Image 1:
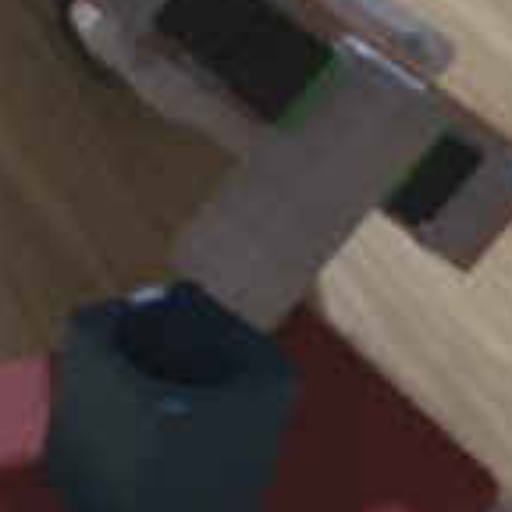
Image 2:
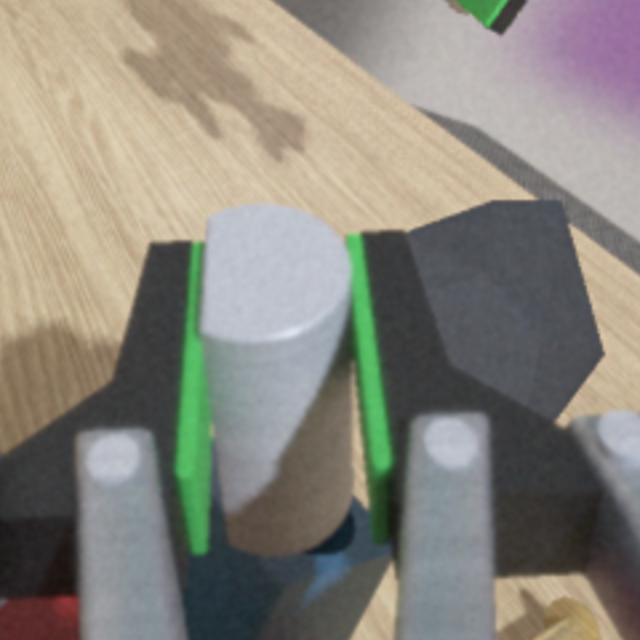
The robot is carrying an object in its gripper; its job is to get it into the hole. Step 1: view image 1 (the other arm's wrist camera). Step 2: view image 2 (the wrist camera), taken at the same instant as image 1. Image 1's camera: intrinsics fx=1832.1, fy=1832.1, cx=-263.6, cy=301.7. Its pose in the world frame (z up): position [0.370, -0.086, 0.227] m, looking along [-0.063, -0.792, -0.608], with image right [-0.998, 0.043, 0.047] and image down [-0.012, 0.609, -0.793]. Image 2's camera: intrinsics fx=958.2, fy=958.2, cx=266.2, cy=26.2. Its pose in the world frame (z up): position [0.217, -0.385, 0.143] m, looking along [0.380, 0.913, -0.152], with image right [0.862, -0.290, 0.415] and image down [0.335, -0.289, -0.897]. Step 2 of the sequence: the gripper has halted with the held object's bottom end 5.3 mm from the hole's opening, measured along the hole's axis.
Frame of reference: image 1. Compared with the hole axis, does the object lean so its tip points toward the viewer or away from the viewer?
Toward

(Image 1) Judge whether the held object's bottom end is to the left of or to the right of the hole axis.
Right

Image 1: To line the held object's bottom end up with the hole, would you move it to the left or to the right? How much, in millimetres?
Left, 4 mm

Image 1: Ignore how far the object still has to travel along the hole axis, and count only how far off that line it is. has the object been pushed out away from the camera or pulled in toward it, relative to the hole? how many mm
pushed out away from the camera, 6 mm

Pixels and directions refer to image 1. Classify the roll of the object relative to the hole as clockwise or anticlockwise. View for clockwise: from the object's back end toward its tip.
Clockwise

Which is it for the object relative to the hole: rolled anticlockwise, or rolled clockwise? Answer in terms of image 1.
Clockwise

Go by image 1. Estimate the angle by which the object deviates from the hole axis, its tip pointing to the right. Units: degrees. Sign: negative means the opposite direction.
-24

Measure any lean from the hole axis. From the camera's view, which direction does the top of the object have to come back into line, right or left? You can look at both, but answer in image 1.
Left
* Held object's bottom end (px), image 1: (225, 293)
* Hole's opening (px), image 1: (183, 341)
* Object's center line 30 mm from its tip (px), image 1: (364, 125)
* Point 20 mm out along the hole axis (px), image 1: (212, 226)
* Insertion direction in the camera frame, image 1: [-0.05, 0.79, 0.61]
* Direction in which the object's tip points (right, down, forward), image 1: [-0.56, 0.77, 0.30]
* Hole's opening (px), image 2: (287, 495)
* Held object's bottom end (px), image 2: (275, 479)
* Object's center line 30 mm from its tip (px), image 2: (261, 316)
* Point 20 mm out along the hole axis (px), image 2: (350, 371)
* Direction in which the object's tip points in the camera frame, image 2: [0.06, 0.85, 0.52]
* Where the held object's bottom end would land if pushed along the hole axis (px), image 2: (258, 513)
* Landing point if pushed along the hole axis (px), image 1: (217, 323)
